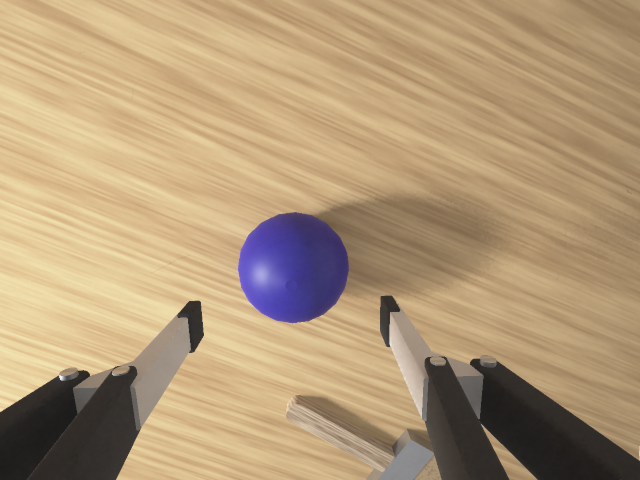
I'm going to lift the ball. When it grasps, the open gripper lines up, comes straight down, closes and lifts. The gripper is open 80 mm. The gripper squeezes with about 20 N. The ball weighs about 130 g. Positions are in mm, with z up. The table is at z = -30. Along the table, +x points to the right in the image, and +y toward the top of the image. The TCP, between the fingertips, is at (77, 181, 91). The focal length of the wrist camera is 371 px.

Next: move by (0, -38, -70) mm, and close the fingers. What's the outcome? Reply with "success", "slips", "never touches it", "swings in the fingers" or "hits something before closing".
slips
